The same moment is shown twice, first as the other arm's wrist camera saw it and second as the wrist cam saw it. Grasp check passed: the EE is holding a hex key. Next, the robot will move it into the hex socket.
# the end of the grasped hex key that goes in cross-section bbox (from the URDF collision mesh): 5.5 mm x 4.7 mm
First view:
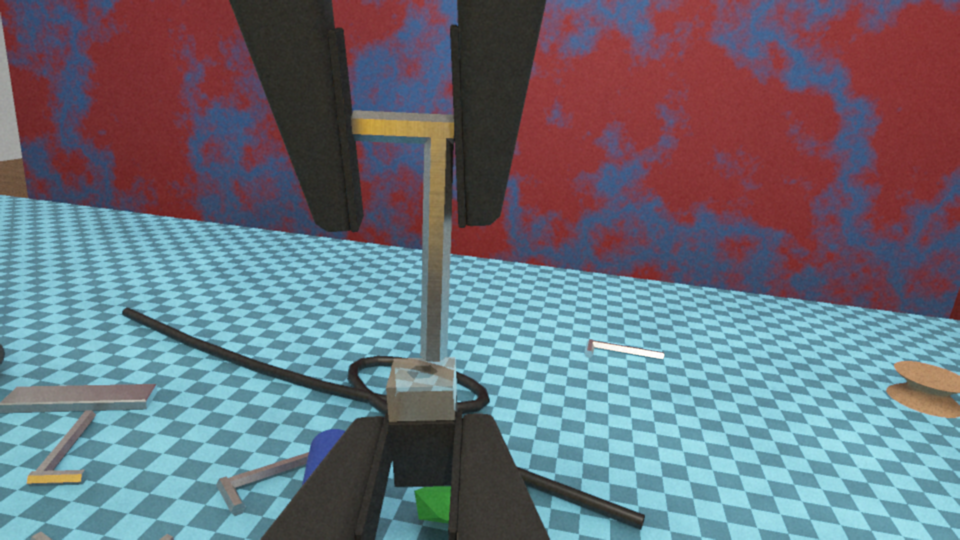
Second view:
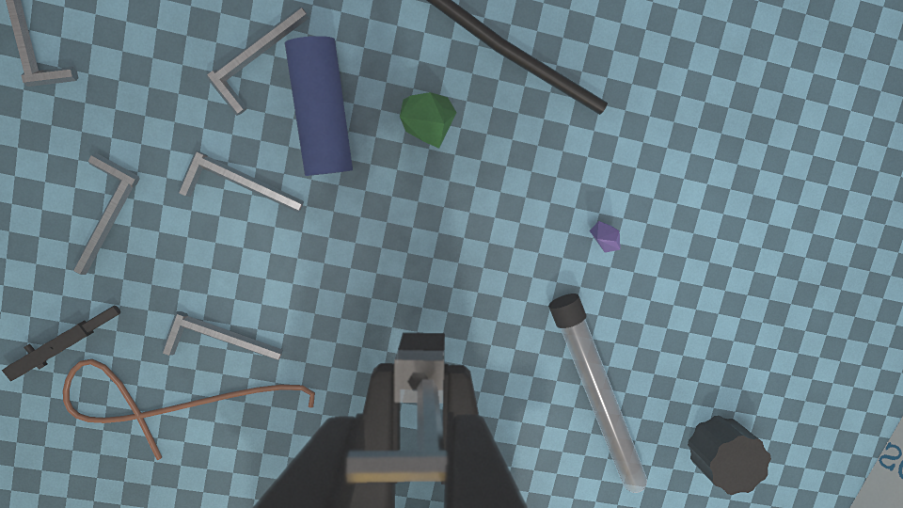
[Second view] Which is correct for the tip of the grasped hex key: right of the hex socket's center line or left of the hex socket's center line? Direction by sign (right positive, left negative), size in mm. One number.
2.5
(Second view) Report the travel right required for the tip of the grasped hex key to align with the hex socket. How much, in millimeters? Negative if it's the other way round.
-2.5
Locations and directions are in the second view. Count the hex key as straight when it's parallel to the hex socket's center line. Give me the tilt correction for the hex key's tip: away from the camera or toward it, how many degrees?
Toward the camera, 5°
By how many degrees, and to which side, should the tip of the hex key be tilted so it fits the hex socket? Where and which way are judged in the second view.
3° to the right
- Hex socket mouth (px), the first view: [422, 371]
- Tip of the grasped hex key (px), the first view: [433, 357]
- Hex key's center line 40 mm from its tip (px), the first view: [438, 155]
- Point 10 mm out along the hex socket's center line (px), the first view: [419, 326]
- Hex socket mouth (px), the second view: [418, 381]
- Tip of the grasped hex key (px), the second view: [427, 387]
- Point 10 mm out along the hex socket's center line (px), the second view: [416, 397]
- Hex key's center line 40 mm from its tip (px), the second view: [431, 454]
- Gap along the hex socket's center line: 3.2 mm
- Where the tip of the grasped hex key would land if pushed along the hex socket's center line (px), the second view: [428, 382]
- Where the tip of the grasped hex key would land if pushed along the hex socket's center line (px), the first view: [434, 371]
